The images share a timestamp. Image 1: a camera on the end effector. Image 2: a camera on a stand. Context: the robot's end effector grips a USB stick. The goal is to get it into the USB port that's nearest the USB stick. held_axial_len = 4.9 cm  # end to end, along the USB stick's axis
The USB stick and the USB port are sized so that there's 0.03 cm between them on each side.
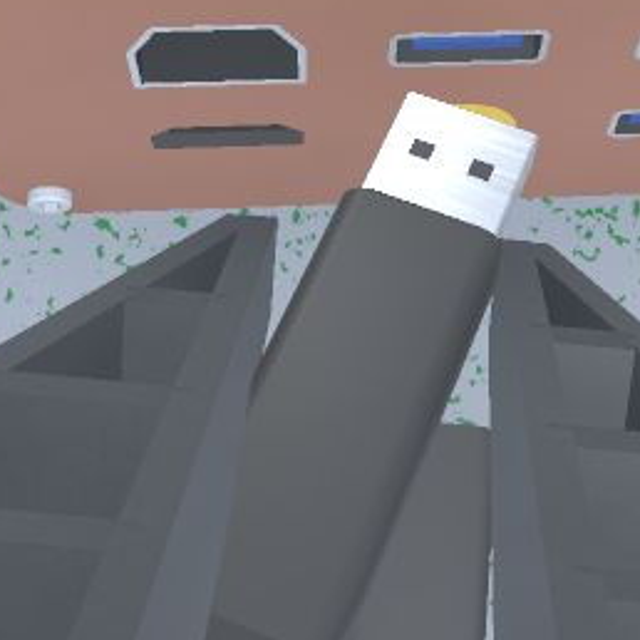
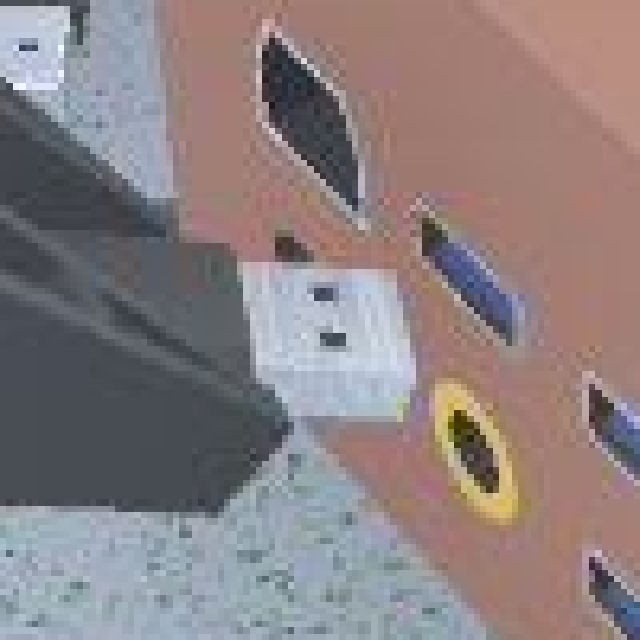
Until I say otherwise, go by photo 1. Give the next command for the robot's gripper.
Swing the USB stick's tail end 22° right and 17° away from the camera, pivoting on its tip. Shift the USB stick 3.3 mm towards the camera. Then guide it straight in.
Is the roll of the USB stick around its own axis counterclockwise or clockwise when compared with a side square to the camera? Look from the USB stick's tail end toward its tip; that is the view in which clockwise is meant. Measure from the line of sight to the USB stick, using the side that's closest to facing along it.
counterclockwise
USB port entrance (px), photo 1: (468, 48)
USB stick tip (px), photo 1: (470, 126)
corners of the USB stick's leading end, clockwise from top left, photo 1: (408, 88), (539, 133), (532, 164), (404, 120)
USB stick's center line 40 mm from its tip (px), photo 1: (290, 525)
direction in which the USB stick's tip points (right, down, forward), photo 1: [0.36, -0.70, 0.62]
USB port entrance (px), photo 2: (467, 279)
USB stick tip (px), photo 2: (400, 345)
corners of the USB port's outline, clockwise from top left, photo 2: (419, 205), (515, 302), (516, 354), (421, 257)
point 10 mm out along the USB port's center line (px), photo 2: (349, 333)
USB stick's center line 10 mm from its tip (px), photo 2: (264, 337)
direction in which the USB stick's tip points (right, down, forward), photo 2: [0.95, 0.03, 0.31]
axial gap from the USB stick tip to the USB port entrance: 5.9 mm
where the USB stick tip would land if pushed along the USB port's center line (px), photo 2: (469, 314)
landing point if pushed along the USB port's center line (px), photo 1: (466, 65)
